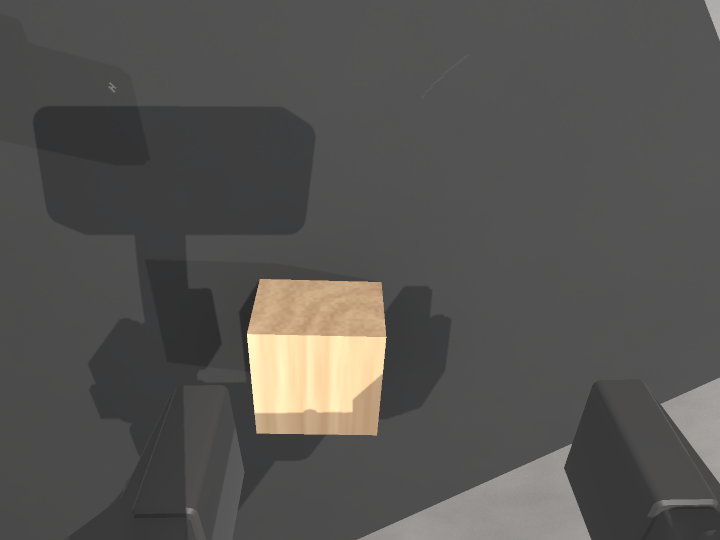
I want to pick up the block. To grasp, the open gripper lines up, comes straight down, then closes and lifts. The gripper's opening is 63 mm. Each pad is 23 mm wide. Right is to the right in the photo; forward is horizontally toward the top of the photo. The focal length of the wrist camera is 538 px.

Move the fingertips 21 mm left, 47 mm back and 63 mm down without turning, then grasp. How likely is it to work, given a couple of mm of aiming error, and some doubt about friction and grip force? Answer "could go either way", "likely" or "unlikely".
likely

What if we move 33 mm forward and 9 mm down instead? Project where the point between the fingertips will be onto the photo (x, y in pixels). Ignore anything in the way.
(412, 255)
